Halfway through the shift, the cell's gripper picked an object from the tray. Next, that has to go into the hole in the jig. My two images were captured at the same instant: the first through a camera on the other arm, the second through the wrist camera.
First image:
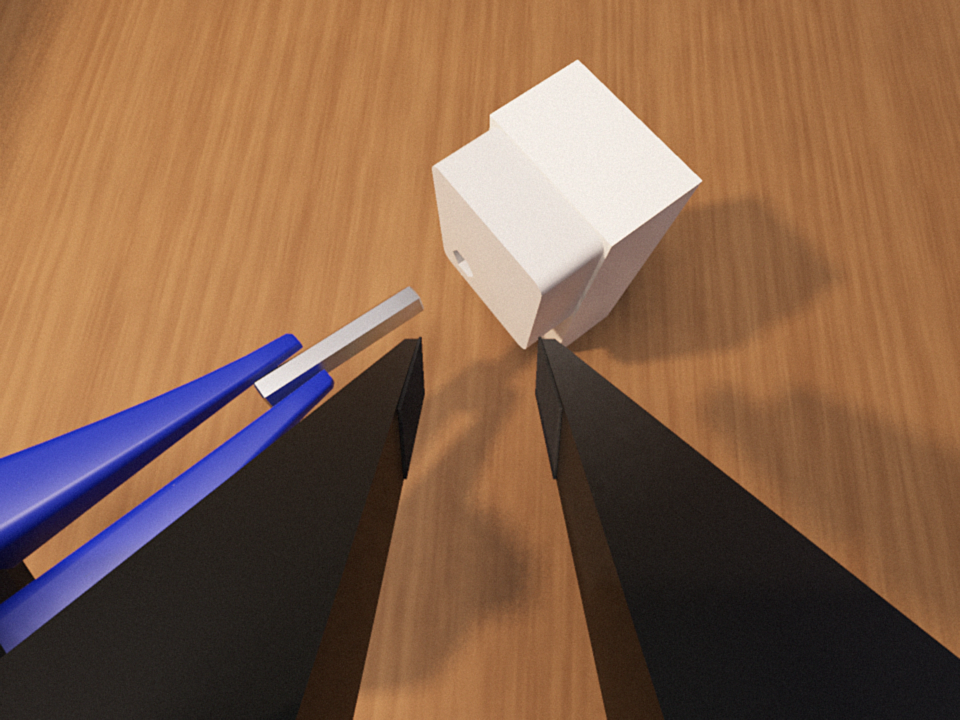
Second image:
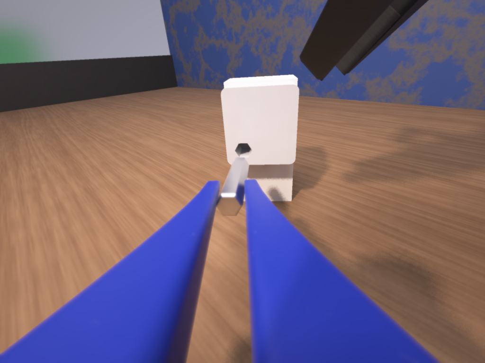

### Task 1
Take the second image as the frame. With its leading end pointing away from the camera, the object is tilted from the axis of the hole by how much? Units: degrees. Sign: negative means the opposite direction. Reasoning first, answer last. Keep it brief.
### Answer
If it were straight, the object would be seen about 25° from end-on
It's seen about 17° from end-on
Its tail end leans 25 - 17 = 8° nearer to the camera, so its leading end points further from the camera
=> 8
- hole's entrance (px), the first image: x=462, y=263
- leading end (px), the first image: x=415, y=297
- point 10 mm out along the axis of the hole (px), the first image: x=442, y=277
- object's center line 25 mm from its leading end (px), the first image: x=361, y=332
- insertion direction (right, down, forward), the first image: [0.80, -0.58, 0.16]
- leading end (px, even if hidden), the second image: x=240, y=164
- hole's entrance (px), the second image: x=243, y=150
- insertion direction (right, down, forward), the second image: [0.10, -0.48, 0.87]
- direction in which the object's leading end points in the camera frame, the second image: [0.07, -0.35, 0.94]
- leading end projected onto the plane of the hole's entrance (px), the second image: x=243, y=152
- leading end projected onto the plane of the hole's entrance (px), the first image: x=462, y=265
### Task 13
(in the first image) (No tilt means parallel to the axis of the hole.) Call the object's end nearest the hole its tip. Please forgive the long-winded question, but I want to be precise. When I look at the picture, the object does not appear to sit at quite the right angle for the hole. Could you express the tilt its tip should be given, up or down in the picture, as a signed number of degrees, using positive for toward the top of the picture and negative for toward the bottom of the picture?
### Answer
+2°
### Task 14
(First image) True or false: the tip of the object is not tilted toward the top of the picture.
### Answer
True
